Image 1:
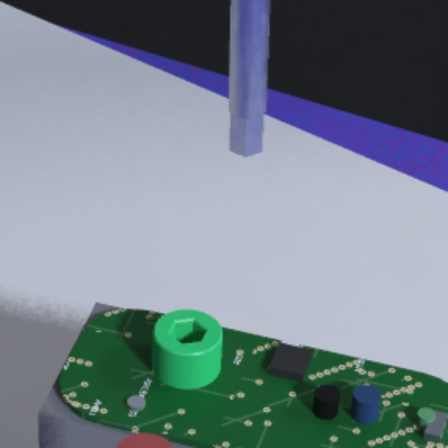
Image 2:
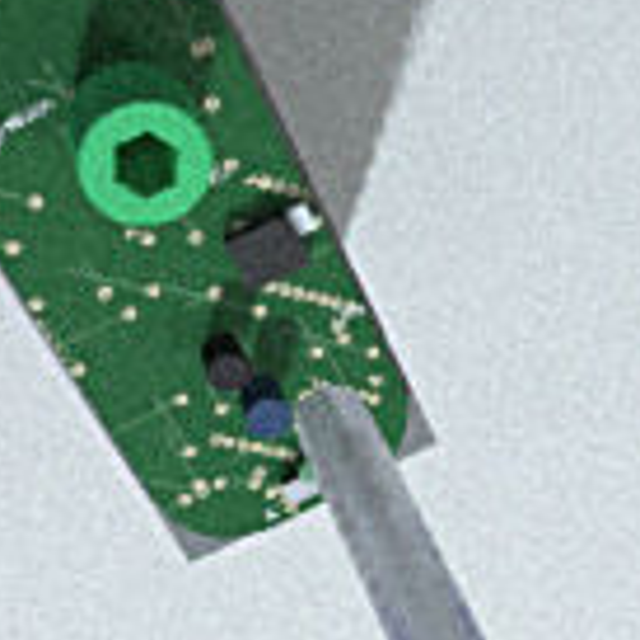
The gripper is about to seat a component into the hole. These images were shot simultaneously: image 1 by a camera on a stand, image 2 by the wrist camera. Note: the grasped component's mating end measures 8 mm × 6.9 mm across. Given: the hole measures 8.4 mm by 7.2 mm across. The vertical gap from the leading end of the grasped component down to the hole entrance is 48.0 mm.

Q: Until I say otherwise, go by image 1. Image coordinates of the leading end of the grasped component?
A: [246, 148]

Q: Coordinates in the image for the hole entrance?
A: [187, 331]

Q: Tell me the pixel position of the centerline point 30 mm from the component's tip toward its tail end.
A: [249, 25]

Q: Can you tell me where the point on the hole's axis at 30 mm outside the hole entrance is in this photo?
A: [192, 227]

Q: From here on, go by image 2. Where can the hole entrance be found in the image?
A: [146, 164]

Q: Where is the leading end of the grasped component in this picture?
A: [327, 414]

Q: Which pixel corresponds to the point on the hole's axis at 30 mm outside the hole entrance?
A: [192, 293]

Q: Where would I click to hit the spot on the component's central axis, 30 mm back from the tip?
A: [406, 578]

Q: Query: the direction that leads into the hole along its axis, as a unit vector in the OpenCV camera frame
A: [-0.32, -0.65, 0.69]

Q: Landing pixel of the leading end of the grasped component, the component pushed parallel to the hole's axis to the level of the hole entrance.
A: [236, 196]

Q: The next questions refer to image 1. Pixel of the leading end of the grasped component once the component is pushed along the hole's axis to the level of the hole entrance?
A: [234, 318]

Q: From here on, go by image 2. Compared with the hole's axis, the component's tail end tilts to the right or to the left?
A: Right

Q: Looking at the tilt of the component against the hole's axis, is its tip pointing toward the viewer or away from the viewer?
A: Away

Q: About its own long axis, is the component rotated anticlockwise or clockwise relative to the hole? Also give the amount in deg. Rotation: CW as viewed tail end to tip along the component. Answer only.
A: Anticlockwise, 11.8 deg

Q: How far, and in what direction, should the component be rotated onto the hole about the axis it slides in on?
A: 11.8 degrees clockwise

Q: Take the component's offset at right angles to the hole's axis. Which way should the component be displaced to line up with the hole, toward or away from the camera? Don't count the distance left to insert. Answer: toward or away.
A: toward

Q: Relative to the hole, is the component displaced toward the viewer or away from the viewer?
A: Away from the viewer

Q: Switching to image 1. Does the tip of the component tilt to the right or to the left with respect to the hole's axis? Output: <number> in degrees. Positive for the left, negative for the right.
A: -1.8

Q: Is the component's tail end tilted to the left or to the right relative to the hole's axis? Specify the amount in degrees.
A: Left, 1.8 deg
